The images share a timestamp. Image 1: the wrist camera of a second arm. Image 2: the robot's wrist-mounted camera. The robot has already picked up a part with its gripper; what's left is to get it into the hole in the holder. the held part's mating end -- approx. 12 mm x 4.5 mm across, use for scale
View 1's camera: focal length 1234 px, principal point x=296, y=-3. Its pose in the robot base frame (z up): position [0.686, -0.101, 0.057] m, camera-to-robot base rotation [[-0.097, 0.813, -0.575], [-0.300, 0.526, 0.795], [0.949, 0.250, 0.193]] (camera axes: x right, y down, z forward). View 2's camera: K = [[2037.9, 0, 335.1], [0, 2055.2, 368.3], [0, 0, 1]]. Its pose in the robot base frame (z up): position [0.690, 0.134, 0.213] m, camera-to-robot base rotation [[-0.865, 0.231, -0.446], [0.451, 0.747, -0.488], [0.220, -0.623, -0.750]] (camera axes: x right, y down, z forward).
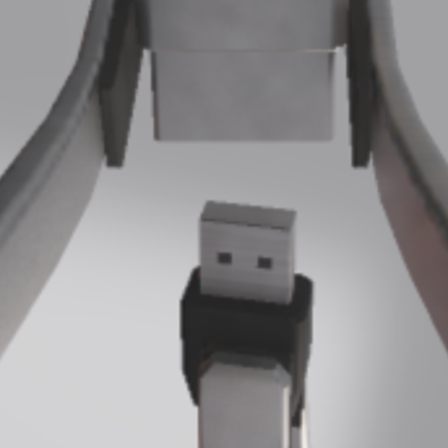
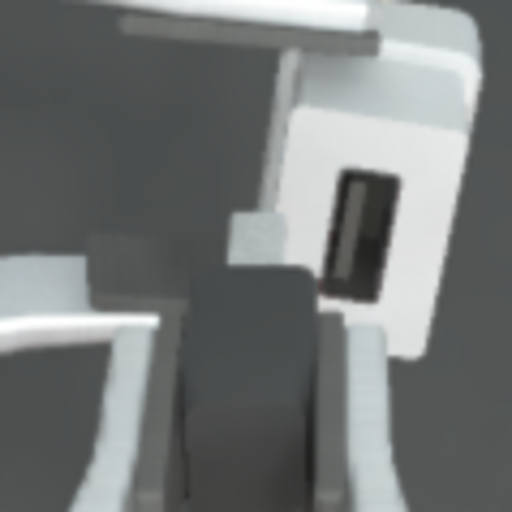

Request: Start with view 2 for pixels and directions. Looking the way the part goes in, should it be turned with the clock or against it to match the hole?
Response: With it
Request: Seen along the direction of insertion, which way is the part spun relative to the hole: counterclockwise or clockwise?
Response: It's spun counterclockwise.
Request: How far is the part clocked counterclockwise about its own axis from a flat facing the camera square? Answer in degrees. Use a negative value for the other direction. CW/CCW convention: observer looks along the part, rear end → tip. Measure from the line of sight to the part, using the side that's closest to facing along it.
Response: 4
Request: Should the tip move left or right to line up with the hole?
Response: right
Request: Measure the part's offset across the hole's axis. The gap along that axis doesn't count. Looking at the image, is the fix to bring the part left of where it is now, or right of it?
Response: The fix is to bring it right.
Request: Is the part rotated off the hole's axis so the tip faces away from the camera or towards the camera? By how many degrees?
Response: 1° towards
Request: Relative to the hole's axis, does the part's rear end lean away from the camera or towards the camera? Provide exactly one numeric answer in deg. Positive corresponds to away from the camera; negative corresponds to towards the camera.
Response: 1
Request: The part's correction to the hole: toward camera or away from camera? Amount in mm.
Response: Away from camera, 1.0 mm.
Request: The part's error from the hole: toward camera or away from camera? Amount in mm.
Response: Toward camera, 1.0 mm.
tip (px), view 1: x=248, y=213
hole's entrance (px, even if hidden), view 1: x=246, y=113
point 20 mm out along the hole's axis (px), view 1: x=248, y=242
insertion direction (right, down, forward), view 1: [0.00, -0.92, -0.38]
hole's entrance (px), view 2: x=359, y=236
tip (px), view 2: x=260, y=275
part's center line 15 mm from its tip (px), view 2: x=254, y=374
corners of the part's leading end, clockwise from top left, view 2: x=231, y=211, x=286, y=211, x=288, y=336, x=235, y=336
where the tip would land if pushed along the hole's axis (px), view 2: x=268, y=218
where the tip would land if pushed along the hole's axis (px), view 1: x=246, y=144
